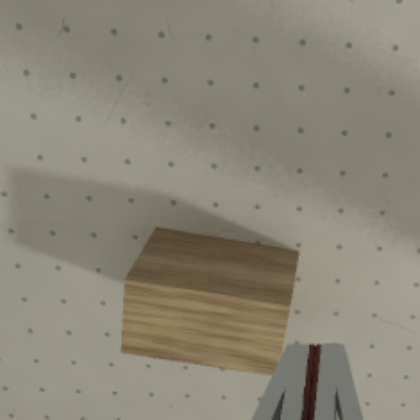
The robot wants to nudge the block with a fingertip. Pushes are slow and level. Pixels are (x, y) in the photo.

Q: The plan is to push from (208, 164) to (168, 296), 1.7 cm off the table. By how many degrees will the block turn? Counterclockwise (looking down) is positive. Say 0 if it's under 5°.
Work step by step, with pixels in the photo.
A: In the photo, it goes mostly down.
The center of mass is at (214, 299). Projected to the push's height, it's at (218, 290).
The push's line passes left of the center of mass.
Pushing down, left of the center of mass, turns it counterclockwise.
Answer: 40
